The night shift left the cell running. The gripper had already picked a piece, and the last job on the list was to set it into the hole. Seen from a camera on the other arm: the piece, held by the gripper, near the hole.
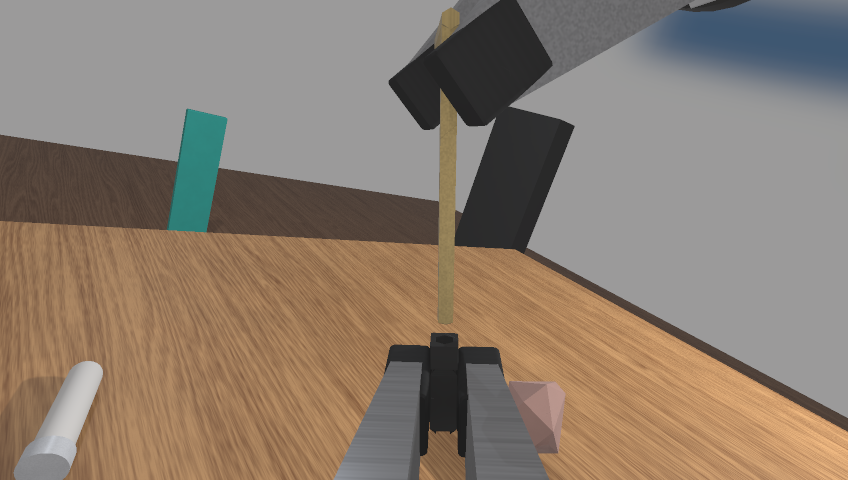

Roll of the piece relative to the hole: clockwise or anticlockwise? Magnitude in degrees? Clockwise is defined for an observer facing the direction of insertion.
Unclear from this view: probably between 7° clockwise and 21° anticlockwise. I'd look again from closer, or from another side.

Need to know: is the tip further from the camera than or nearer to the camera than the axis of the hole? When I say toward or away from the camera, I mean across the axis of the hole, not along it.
further

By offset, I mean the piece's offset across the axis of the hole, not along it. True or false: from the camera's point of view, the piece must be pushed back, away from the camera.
False

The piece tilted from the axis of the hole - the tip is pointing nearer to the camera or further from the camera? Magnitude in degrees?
0°

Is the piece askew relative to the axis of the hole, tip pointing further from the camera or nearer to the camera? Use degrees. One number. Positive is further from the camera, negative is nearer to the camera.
0
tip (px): (445, 321)
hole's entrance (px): (444, 339)
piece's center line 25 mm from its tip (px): (446, 221)
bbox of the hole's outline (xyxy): [435, 335, 453, 343]
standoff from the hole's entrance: 3.9 mm
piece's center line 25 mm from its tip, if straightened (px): (446, 221)
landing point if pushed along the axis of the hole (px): (445, 336)
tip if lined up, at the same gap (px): (444, 324)
